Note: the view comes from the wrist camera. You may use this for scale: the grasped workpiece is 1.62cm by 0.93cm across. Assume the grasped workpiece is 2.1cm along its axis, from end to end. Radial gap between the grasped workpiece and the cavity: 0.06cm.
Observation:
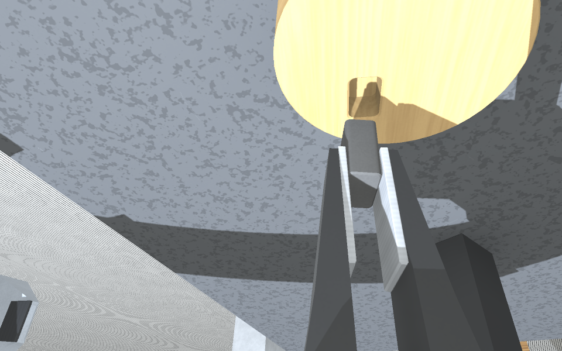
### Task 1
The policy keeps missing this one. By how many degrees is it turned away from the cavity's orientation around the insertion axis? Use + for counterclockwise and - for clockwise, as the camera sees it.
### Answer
-7°

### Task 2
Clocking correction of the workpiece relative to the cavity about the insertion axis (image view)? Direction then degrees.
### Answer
CCW 7 deg

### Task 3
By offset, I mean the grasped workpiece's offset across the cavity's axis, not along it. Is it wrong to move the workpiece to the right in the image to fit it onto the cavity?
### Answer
No

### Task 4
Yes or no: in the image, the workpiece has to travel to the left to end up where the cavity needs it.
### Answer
No
